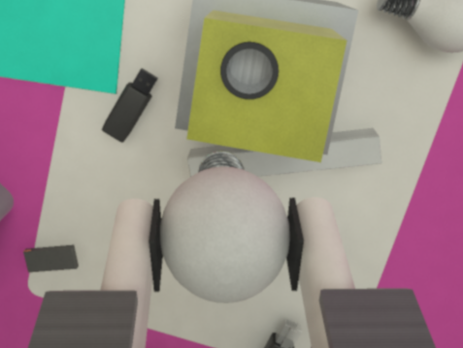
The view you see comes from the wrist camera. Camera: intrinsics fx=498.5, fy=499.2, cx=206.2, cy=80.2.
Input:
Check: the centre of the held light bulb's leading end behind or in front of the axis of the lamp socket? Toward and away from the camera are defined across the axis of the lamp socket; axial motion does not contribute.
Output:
Behind

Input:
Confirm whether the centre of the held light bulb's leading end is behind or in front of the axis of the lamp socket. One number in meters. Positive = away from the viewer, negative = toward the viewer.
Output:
0.0339

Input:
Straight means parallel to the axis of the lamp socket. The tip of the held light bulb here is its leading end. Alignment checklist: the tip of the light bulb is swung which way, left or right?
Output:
left

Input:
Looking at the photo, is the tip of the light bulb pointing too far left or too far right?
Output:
It's pointing too far left.

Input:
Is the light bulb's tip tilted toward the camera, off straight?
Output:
Yes.

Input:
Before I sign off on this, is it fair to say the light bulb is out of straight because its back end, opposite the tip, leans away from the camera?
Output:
Yes

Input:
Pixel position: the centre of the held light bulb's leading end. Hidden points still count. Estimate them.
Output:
[221, 170]

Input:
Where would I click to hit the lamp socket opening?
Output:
[249, 71]

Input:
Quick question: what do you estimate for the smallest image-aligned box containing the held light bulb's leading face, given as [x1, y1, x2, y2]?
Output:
[200, 151, 242, 189]

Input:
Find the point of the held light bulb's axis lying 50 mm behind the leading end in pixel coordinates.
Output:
[225, 256]

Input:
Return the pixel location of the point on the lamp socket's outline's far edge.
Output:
[246, 93]

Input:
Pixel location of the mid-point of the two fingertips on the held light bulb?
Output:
[224, 222]

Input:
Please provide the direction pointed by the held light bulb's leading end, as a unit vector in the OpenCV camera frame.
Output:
[0.00, -0.29, 0.96]

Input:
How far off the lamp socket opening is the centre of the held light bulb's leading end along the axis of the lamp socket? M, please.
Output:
Unclear when looking along the axis: roughly 0.0100 to 0.0310 m. A side view would settle it.

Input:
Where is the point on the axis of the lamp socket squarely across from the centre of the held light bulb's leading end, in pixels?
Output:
[248, 83]

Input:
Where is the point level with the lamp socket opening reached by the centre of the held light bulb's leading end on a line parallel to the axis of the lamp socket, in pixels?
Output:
[224, 151]

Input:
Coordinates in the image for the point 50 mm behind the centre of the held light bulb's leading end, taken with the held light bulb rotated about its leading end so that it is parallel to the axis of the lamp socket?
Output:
[208, 243]
